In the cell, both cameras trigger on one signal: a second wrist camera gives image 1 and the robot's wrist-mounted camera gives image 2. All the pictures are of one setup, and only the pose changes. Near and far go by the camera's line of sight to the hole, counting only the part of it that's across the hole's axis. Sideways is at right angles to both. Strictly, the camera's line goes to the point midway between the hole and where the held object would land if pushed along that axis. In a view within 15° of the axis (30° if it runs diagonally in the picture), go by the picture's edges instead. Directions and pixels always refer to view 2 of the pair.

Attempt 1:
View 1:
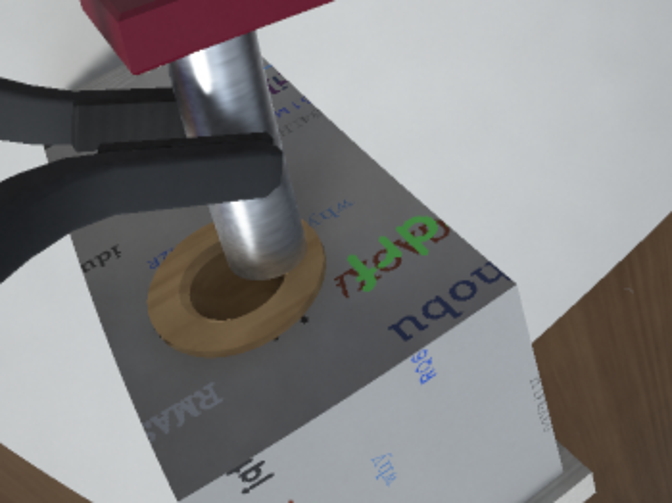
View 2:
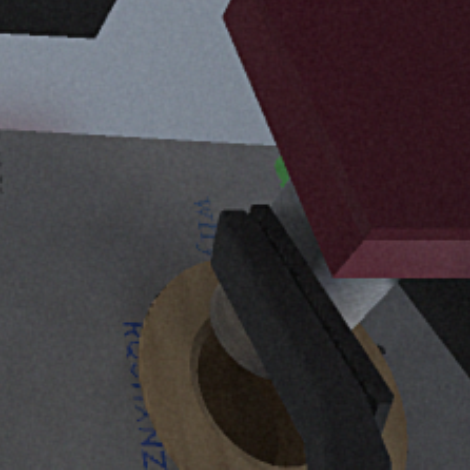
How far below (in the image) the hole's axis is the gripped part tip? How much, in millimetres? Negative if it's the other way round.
-5.1
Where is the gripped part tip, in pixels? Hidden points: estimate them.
(264, 325)

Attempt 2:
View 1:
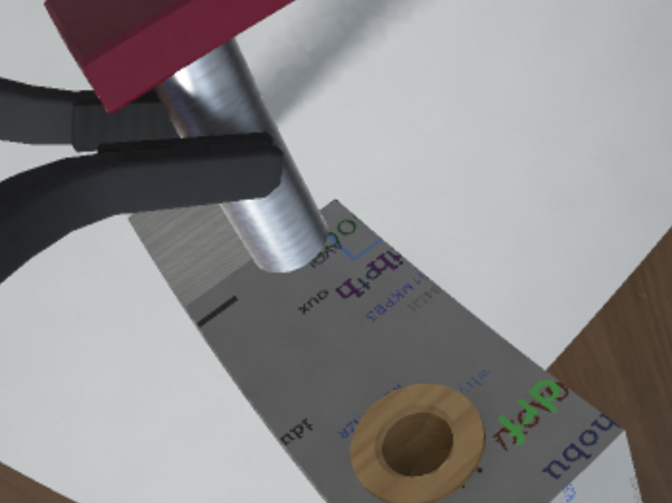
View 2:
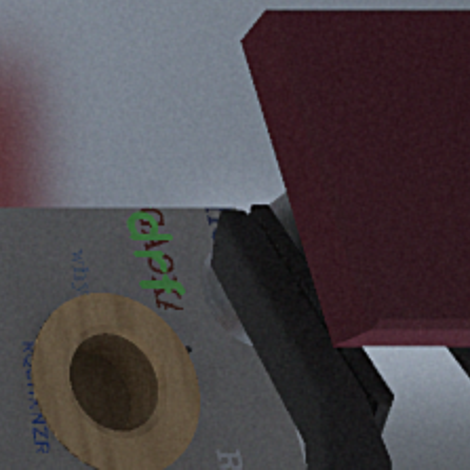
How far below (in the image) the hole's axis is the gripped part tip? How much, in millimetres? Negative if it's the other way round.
0.0
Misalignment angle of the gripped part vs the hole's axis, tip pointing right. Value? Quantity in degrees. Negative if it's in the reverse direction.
0
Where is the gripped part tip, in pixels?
(254, 292)

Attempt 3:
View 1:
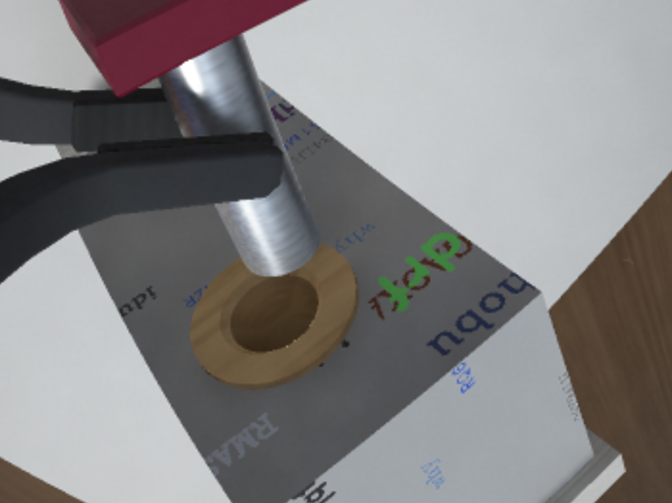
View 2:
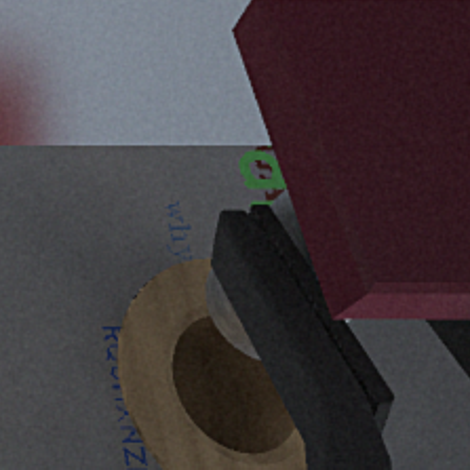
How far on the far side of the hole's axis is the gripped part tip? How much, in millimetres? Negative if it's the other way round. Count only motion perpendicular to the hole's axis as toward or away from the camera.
2.5
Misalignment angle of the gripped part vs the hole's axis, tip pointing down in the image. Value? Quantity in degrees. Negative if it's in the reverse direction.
4
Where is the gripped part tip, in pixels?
(258, 305)

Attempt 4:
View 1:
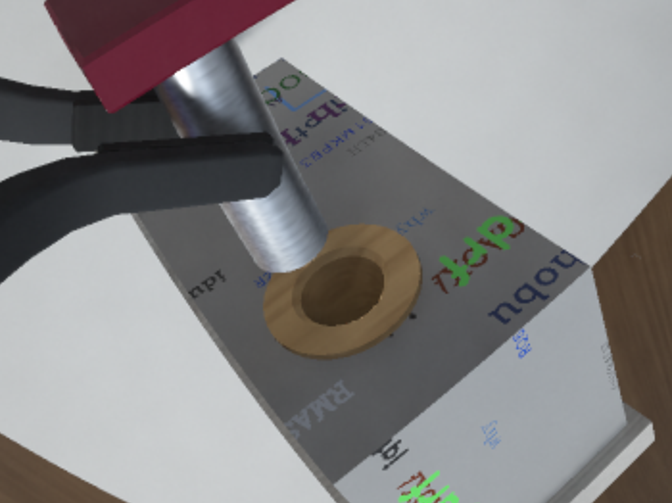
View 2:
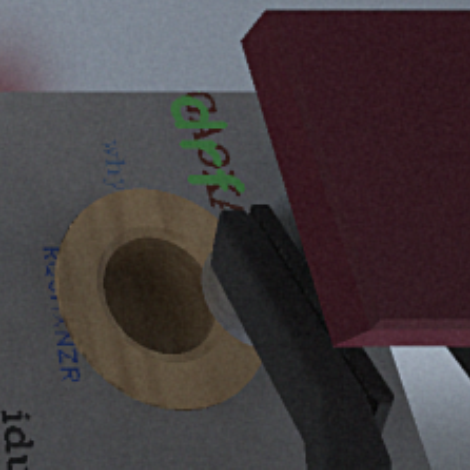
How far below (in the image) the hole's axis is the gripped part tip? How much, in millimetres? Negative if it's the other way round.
3.5
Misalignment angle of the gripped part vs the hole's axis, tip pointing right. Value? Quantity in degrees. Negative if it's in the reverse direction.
0
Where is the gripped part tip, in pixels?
(254, 292)

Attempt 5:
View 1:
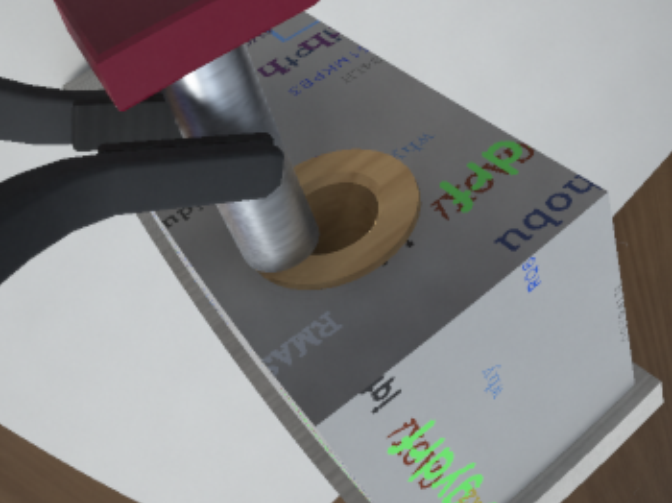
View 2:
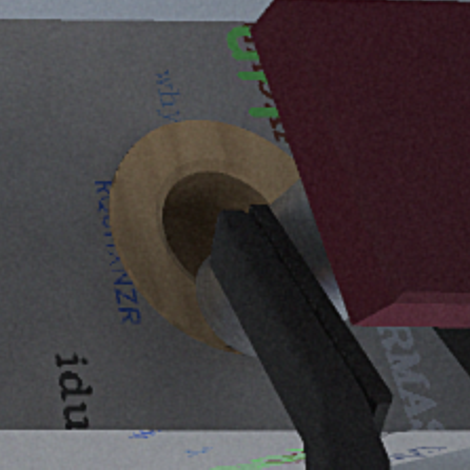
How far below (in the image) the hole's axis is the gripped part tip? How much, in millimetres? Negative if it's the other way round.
7.2
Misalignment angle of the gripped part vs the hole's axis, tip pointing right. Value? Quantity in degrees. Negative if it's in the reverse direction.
-2
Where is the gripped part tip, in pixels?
(248, 301)
